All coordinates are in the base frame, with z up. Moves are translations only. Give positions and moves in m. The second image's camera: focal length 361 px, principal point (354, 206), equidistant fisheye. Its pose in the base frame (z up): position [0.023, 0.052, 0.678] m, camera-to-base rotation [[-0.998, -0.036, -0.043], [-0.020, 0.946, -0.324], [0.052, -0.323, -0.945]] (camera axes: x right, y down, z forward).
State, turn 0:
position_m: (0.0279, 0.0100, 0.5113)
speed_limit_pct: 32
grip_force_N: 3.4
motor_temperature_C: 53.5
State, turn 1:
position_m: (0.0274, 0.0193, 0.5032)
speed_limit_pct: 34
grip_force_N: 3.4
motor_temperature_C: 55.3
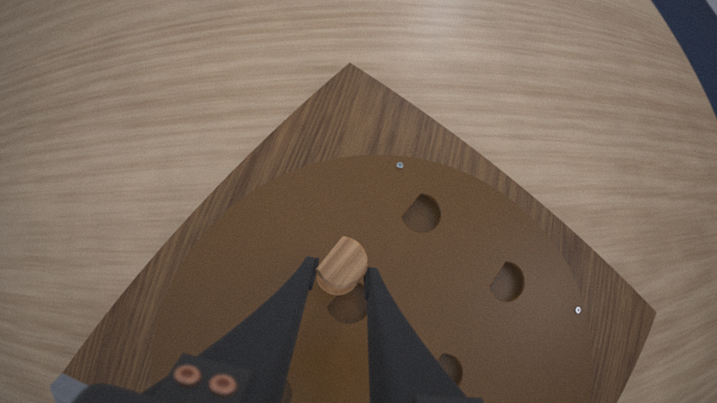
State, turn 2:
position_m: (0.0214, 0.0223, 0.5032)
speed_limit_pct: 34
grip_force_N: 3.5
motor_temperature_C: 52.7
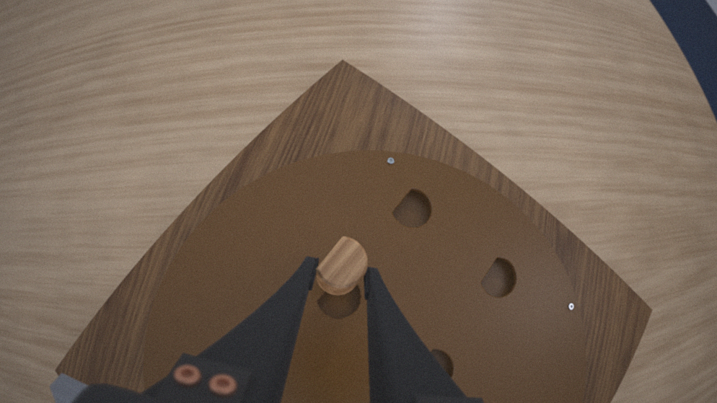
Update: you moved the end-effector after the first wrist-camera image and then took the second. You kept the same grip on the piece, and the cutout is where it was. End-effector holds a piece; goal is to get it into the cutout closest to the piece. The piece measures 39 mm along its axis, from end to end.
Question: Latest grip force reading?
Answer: 3.5 N

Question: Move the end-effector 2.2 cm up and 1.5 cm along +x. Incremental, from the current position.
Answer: (0.0150, 0.0000, 0.0220)
